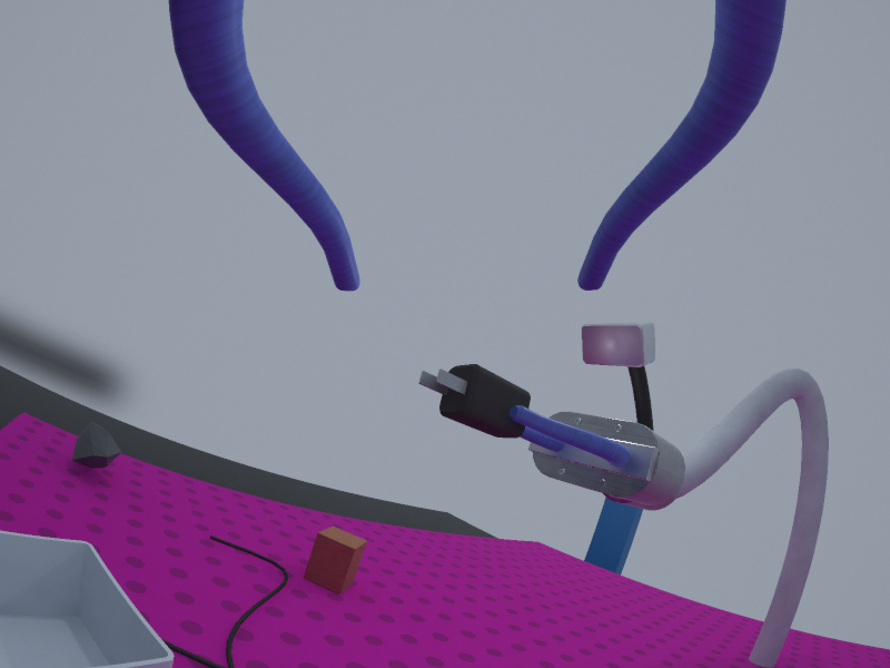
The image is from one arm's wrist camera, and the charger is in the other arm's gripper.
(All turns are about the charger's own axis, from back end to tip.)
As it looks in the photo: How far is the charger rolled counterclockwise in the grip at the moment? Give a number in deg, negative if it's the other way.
9
